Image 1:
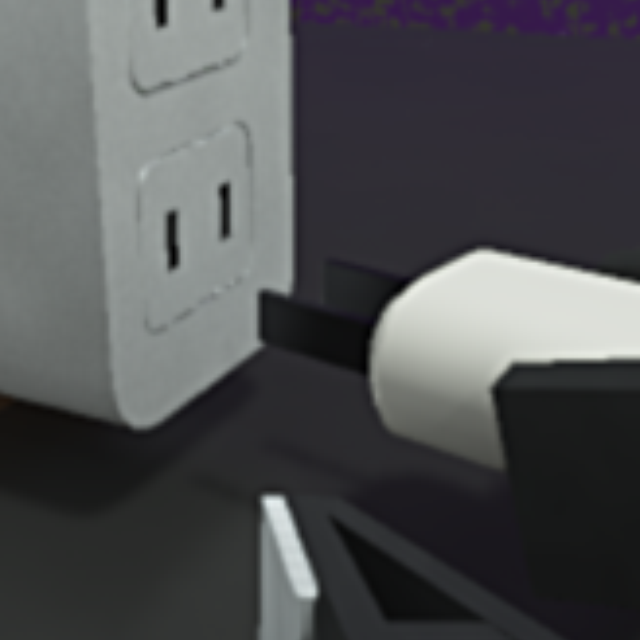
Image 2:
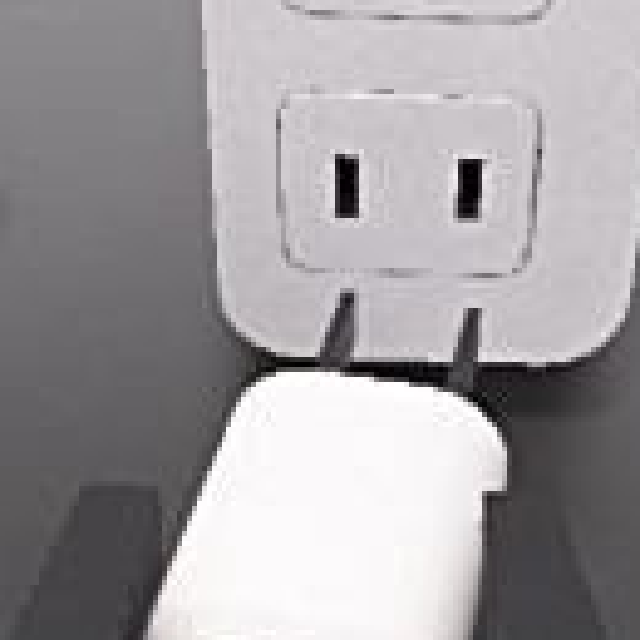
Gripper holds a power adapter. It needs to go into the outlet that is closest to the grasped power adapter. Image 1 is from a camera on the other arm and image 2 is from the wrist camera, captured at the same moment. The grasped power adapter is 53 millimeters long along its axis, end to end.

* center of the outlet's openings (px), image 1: (199, 225)
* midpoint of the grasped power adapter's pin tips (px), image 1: (292, 298)
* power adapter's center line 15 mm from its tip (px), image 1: (398, 328)
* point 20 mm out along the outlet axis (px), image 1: (348, 247)
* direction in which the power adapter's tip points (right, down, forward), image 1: [-0.70, -0.21, 0.68]
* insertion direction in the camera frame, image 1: [-0.82, -0.14, 0.55]
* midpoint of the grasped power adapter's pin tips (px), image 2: (411, 322)
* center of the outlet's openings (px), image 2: (408, 188)
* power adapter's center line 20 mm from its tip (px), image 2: (372, 448)
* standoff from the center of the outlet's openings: 12.5 mm
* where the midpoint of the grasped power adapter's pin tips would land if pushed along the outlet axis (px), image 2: (410, 252)
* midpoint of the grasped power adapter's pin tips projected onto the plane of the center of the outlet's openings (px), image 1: (203, 282)

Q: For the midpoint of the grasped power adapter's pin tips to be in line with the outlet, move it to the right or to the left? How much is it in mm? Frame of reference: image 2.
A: 0.2 mm left

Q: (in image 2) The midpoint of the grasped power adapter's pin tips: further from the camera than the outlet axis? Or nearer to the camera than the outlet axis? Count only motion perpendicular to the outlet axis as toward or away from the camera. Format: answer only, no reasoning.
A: further

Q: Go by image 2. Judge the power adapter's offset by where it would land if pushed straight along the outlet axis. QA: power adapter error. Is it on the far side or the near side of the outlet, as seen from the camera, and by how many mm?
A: Far side, 7.8 mm

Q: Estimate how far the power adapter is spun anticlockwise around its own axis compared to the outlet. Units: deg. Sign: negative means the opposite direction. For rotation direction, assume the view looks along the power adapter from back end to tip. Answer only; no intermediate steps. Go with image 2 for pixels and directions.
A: 0

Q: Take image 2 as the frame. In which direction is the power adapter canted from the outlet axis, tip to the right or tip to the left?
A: right

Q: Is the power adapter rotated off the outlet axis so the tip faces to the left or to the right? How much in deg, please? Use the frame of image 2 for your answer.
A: 11° right

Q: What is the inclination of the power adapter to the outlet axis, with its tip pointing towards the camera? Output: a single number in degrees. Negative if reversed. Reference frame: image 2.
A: 0

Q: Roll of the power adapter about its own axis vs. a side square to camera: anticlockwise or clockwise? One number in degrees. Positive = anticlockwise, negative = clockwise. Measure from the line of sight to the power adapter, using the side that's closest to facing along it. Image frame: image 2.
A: 12
